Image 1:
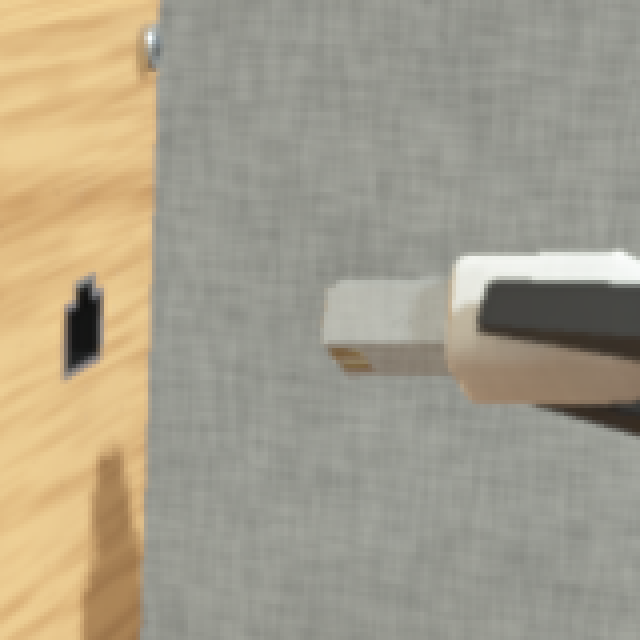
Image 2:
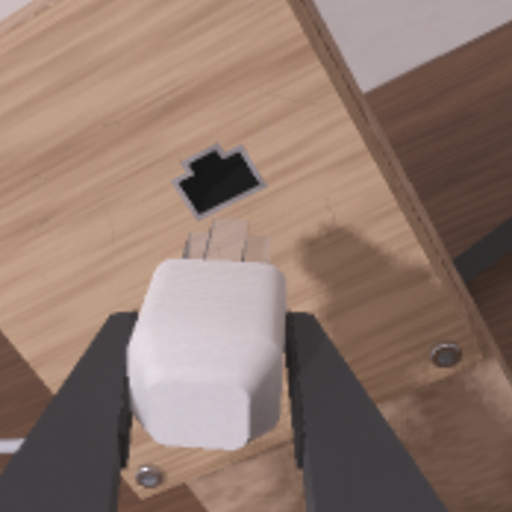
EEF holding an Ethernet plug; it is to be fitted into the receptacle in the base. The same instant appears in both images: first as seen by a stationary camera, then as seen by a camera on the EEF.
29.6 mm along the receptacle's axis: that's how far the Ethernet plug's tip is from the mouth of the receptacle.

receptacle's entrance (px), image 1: (83, 333)
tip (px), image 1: (335, 333)
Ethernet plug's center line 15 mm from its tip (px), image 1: (463, 331)
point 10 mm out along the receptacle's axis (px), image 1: (163, 339)
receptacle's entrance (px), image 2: (218, 183)
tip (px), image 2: (229, 253)
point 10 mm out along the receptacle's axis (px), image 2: (216, 210)
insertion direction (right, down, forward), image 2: [0.05, -0.50, 0.87]
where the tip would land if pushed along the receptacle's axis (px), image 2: (235, 166)
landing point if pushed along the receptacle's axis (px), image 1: (95, 314)
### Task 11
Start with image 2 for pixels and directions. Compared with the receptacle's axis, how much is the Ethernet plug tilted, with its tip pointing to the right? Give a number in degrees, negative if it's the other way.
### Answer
+3.4
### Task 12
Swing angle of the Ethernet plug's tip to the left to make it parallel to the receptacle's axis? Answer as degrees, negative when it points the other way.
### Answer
+3.4
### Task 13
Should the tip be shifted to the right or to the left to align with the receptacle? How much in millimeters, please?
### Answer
left, 2.6 mm
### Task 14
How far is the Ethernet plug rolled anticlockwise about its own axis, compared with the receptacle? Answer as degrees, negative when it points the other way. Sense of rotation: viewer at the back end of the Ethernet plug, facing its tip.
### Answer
-30.6
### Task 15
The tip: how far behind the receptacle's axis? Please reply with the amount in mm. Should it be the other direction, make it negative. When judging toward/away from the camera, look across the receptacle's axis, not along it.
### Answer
-3.5
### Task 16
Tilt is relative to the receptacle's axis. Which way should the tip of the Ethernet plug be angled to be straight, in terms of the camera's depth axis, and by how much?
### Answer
Toward the camera, 4.2°
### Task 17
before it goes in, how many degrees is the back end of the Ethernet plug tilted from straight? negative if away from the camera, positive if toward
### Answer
+4.2°
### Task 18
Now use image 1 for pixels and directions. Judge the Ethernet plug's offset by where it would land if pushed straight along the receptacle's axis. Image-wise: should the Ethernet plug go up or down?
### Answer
Down
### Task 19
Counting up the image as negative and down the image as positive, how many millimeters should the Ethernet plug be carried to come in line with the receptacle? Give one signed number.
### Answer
+2.3 mm
